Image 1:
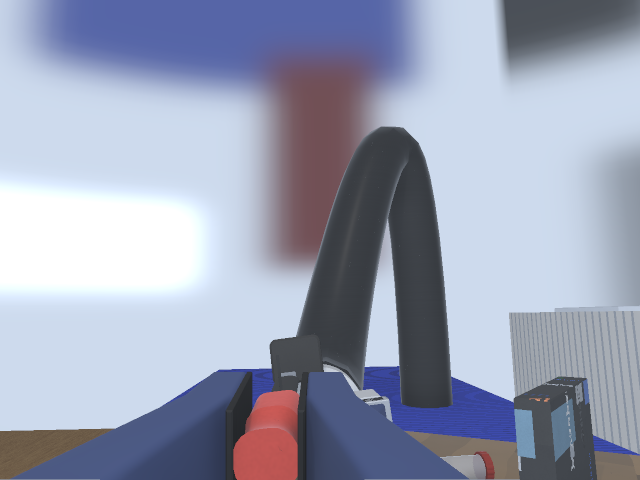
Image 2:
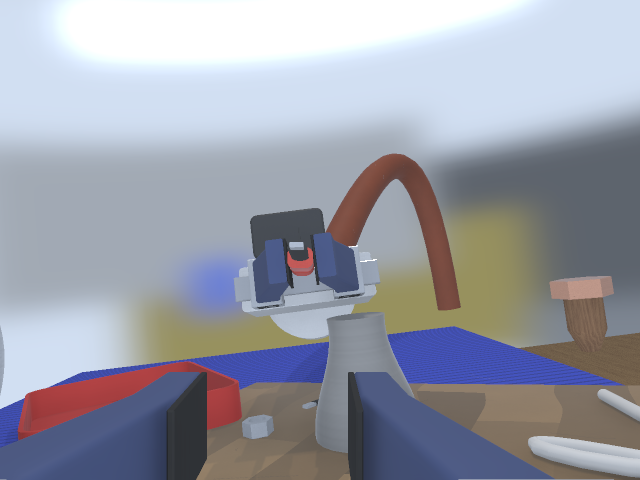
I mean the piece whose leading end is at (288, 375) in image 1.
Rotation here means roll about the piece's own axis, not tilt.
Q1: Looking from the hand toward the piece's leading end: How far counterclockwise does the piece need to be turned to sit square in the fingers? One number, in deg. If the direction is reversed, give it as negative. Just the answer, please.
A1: -7
